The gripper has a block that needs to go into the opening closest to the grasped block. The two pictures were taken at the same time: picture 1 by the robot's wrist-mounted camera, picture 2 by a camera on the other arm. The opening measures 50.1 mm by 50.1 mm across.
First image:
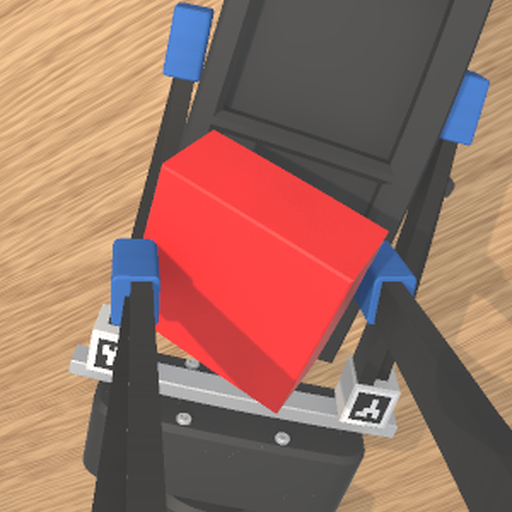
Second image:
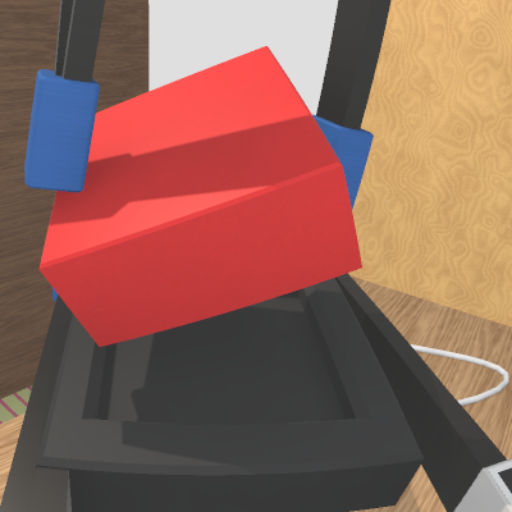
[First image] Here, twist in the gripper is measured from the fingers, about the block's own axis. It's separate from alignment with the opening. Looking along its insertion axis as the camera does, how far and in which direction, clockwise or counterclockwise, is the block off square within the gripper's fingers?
It's 11° clockwise off square in the fingers.
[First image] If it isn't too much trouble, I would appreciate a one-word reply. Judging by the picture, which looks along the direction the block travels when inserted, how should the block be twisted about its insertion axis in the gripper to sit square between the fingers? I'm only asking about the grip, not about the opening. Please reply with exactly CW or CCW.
CCW
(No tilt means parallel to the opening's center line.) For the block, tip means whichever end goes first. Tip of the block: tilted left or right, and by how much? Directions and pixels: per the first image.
Right by 28°
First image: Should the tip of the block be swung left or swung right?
It should be swung left.
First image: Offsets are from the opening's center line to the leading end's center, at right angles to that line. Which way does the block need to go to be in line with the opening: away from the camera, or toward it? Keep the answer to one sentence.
It needs to go away from the camera.
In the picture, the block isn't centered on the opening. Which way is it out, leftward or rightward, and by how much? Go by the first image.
Leftward, 0.8 mm
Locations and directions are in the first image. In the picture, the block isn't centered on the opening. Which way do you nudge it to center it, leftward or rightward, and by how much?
Rightward, 0.8 mm
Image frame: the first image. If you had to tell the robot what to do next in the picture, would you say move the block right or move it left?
I'd say move it right.
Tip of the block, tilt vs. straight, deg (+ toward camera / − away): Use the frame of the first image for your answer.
3°
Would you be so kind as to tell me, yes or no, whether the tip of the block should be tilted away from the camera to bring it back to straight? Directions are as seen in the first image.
Yes
